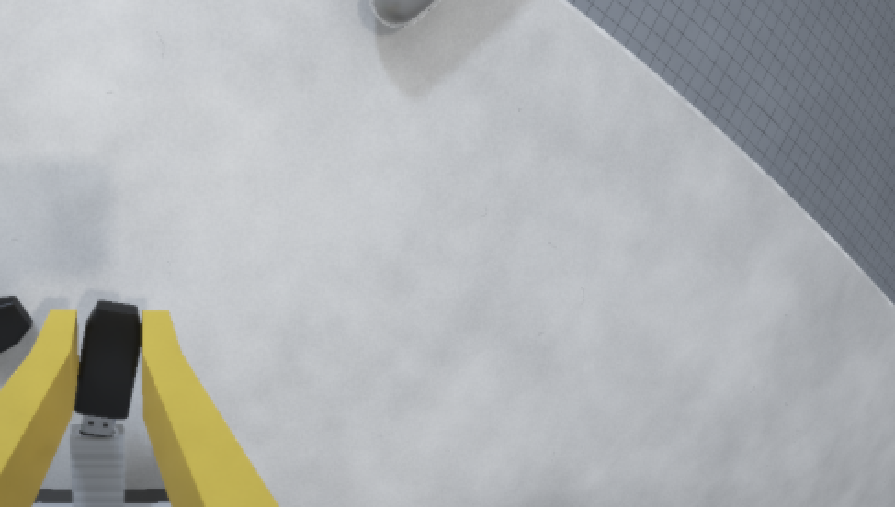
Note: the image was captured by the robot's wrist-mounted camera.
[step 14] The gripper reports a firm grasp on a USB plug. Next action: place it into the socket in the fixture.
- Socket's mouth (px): [97, 431]
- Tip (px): [96, 432]

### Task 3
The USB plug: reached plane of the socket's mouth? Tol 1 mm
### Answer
Yes
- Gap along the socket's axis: 0.8 mm
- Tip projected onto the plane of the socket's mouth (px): [96, 435]
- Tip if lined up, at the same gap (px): [96, 429]
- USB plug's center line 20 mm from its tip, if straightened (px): [95, 363]

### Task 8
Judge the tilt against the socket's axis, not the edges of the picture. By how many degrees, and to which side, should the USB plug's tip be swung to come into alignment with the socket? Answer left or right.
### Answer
8.9 degrees, right

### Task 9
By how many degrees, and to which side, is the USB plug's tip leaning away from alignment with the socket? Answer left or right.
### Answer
8.9 degrees, left

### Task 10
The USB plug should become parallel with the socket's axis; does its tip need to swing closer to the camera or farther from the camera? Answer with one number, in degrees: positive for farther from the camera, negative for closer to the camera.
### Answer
-1.1

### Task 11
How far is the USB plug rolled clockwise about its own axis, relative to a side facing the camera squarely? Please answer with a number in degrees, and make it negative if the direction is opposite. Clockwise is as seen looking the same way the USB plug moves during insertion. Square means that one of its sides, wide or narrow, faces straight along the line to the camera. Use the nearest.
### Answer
-2.5

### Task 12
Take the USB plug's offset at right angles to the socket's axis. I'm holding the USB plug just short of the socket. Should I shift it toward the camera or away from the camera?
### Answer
I should shift it away from the camera.

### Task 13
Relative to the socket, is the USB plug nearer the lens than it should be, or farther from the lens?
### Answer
Nearer
